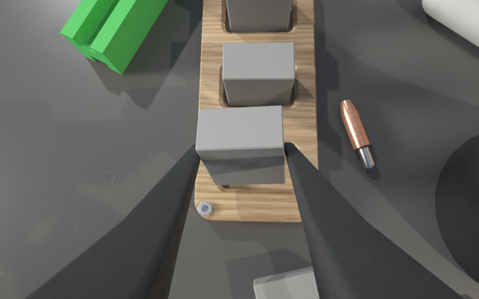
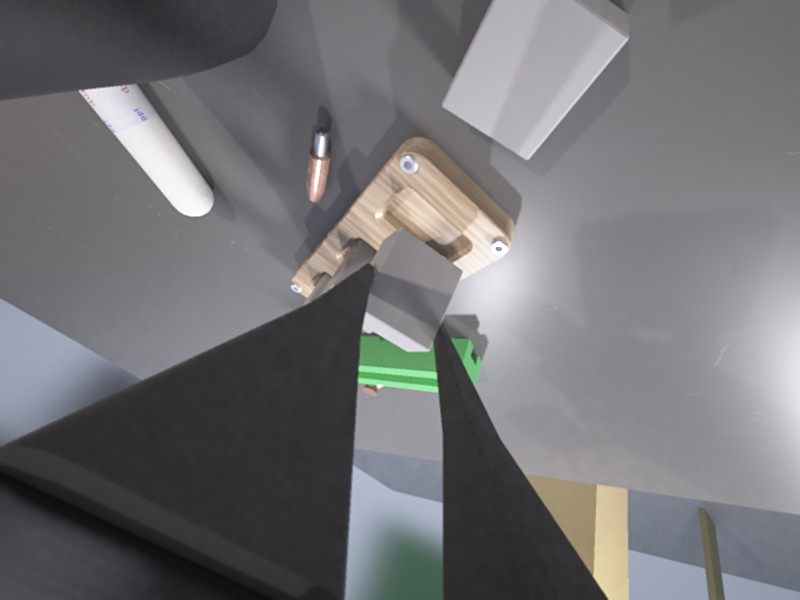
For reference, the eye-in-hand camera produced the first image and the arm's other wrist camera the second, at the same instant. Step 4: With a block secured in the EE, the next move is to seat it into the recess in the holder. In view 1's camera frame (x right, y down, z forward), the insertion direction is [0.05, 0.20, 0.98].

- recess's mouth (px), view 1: (257, 165)
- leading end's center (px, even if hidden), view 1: (249, 166)
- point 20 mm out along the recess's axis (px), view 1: (257, 158)
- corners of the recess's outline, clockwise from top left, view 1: (221, 143), (295, 143), (295, 189), (219, 188)
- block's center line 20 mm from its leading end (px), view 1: (244, 146)
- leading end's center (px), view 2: (423, 254)
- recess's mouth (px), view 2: (423, 231)
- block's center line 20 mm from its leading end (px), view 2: (402, 297)
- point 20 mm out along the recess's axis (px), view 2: (407, 263)
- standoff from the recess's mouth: 13.0 mm
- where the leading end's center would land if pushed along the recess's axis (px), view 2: (433, 233)
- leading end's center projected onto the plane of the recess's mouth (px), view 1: (250, 170)
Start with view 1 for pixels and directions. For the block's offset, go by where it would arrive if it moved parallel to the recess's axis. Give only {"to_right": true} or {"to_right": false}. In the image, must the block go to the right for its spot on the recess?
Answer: {"to_right": true}
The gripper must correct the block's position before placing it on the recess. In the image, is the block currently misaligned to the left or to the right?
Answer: To the left
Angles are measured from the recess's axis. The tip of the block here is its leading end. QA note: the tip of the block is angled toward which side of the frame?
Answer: Right
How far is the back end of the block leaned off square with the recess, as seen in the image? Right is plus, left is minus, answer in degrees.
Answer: -5°
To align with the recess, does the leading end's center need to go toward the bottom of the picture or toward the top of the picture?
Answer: up
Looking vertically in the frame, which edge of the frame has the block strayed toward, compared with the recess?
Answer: The bottom edge
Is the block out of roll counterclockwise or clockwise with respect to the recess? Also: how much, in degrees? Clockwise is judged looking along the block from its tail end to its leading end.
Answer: counterclockwise, 1°
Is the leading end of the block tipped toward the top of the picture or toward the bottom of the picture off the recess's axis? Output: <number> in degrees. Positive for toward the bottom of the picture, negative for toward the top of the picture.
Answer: 15
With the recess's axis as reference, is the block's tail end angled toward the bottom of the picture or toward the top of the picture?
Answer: up
